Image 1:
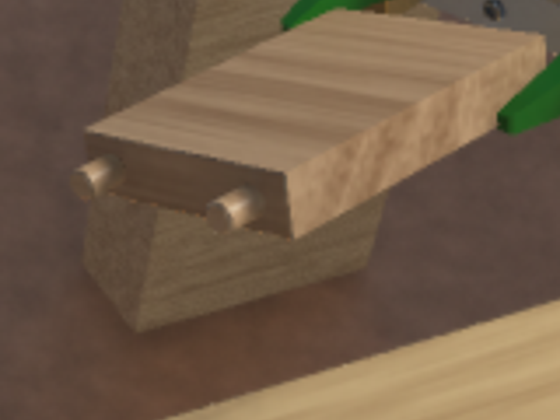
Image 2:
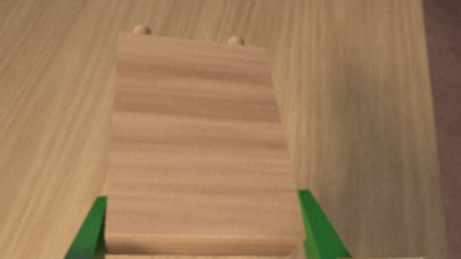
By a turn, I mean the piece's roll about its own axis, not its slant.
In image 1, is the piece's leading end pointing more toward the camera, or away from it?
Toward

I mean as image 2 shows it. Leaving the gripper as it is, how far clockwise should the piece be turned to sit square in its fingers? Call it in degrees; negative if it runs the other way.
-12

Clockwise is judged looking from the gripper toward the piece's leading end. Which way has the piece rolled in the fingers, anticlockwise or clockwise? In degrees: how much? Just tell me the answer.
12° clockwise

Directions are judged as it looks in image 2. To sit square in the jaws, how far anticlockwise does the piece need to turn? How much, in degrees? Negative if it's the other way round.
+12
